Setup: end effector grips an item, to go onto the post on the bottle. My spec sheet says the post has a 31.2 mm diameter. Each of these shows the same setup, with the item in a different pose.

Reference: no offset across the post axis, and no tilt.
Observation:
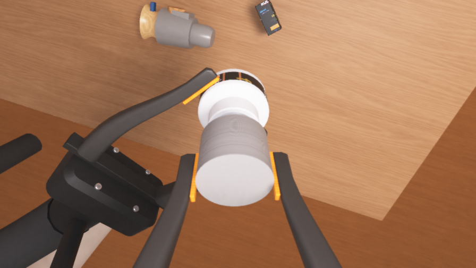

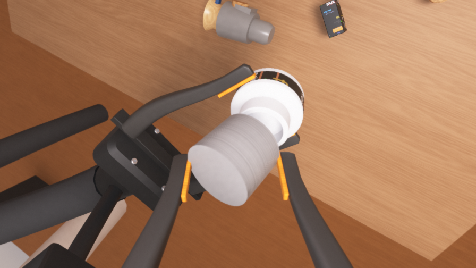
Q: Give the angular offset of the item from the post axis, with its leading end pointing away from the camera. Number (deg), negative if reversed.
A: -5
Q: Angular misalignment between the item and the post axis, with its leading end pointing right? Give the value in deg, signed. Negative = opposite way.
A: 21

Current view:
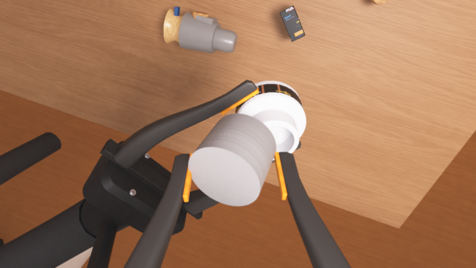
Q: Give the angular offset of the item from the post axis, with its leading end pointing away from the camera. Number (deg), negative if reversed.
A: 5
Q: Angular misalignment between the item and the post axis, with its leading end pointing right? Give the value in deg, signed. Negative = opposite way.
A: 20

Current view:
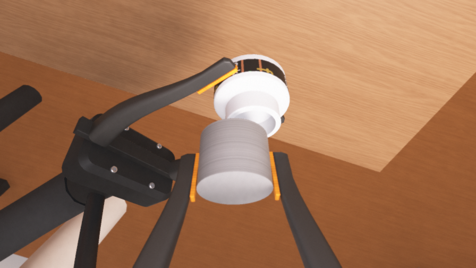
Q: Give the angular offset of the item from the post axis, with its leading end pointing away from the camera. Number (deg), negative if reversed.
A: 0
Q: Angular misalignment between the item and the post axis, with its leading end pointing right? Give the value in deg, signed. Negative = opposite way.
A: 0

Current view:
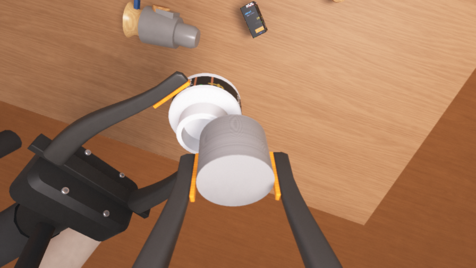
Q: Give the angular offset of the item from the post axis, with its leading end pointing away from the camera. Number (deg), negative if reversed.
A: 0
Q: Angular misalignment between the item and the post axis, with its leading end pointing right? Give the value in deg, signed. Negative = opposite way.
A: -1

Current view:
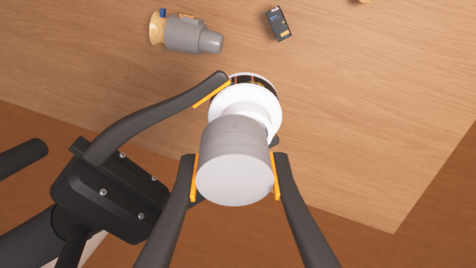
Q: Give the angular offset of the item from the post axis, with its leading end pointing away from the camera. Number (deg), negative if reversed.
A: -2
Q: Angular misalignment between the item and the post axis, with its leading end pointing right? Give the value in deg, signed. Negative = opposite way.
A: -1
